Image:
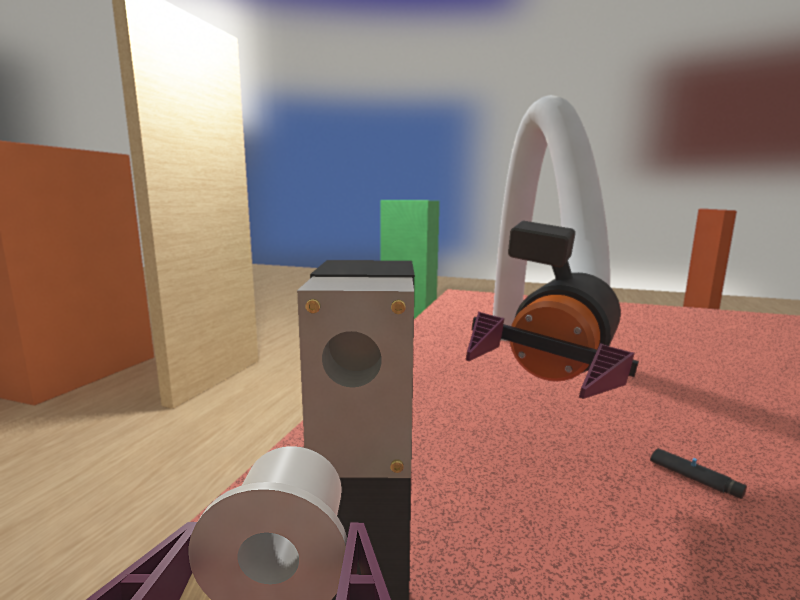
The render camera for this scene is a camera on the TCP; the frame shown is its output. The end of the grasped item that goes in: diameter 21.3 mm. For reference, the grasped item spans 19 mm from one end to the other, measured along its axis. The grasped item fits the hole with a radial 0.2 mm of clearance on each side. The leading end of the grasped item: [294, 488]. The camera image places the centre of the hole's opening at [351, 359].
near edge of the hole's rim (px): [360, 332]
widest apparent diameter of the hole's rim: 60 px
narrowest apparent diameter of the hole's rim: 56 px
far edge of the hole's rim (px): [342, 385]
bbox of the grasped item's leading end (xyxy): [246, 446, 341, 528]
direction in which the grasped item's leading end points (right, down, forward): [-0.01, -0.22, 0.98]
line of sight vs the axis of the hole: 22°
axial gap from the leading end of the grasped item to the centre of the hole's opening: 62.8 mm
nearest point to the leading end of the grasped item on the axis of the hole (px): [320, 462]
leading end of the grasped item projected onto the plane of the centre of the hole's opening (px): [335, 376]
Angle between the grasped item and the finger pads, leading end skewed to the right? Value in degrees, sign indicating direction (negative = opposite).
0
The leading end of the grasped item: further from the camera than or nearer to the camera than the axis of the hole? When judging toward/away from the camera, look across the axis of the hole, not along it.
further
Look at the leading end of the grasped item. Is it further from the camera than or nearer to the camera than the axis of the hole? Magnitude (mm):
8.3 mm further
